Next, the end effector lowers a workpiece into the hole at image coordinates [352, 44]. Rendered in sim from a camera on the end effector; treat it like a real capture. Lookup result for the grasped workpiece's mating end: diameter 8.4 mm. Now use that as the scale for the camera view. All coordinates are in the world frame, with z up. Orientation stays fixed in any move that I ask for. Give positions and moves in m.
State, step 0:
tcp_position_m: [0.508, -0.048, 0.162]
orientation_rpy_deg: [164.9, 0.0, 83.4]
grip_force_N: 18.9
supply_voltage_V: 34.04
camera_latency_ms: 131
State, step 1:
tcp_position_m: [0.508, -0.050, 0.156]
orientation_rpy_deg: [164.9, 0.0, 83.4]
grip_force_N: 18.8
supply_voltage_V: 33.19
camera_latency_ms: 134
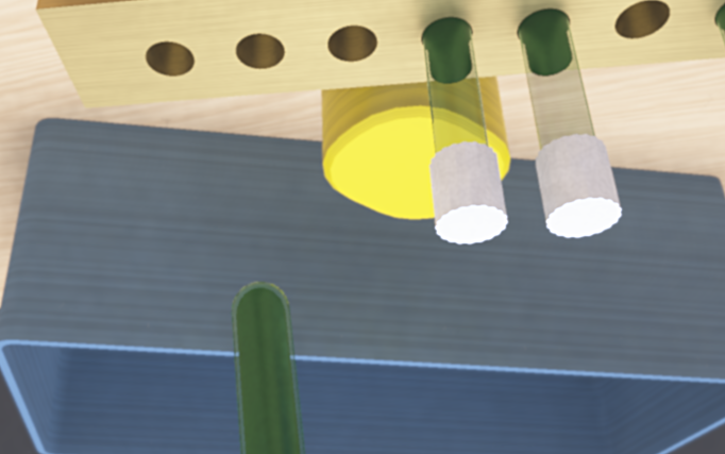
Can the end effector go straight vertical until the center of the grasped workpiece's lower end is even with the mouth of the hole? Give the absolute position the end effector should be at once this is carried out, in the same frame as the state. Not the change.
[0.508, -0.050, 0.107]
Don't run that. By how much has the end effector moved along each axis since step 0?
[0.000, -0.002, -0.006]
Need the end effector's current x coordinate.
0.508
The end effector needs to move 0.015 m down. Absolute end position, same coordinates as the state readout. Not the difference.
[0.508, -0.050, 0.141]
